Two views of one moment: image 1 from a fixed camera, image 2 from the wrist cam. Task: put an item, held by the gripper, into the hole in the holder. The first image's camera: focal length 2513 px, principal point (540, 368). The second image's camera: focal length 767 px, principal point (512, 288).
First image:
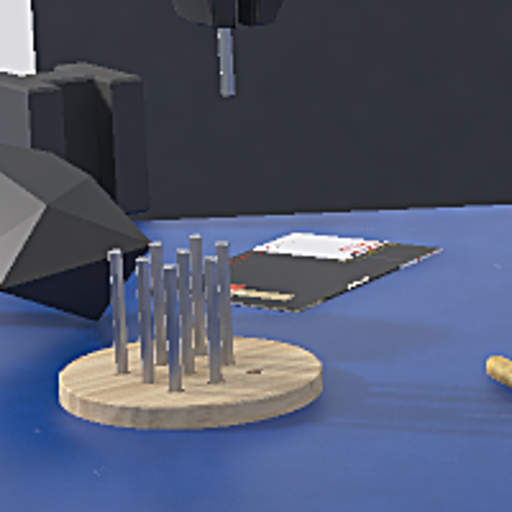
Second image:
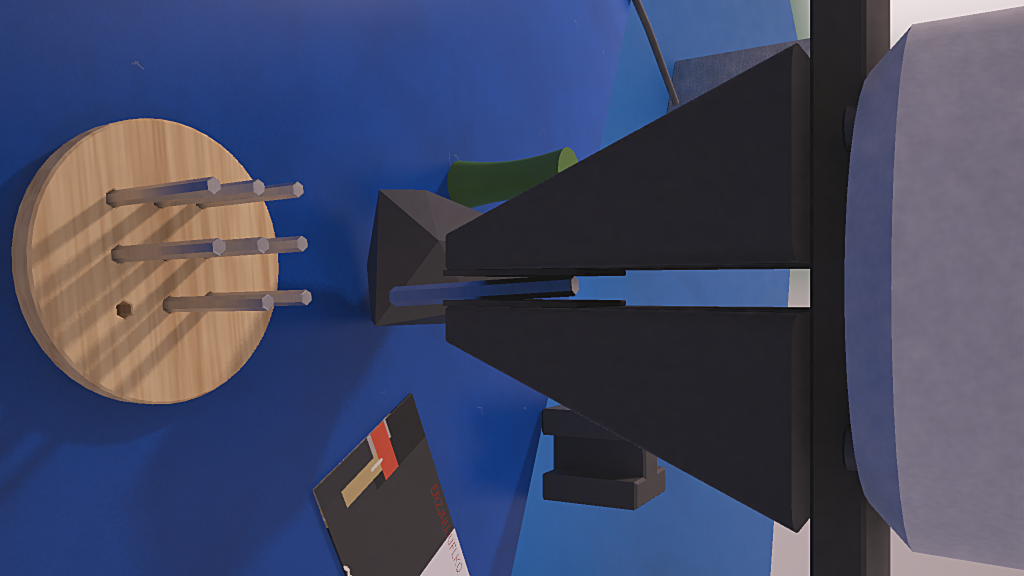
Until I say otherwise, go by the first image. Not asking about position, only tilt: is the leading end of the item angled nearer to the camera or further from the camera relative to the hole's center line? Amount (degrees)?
further, 1°
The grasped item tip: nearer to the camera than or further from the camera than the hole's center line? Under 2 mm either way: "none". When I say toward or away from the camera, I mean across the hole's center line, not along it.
further
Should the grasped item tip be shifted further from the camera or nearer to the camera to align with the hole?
nearer
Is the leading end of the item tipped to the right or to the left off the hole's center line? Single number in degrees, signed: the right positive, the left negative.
+1
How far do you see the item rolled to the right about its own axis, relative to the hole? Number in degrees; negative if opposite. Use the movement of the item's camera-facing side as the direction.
-5
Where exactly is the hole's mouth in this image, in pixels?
(254, 371)
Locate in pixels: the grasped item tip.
(228, 94)
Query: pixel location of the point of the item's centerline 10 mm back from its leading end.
(225, 54)
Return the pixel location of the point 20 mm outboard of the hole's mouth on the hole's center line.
(251, 294)
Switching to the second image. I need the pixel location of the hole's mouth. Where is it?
(124, 309)
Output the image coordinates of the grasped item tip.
(394, 296)
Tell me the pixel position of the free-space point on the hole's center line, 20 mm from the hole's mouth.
(185, 308)
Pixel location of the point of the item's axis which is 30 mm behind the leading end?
(542, 287)
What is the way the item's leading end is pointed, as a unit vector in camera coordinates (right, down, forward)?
[-0.87, 0.06, 0.48]
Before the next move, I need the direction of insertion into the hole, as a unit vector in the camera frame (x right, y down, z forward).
[-0.88, 0.03, 0.48]
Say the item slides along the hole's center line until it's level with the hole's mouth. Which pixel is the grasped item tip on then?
(143, 303)
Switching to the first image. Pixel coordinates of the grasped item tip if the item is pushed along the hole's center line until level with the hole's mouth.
(240, 369)
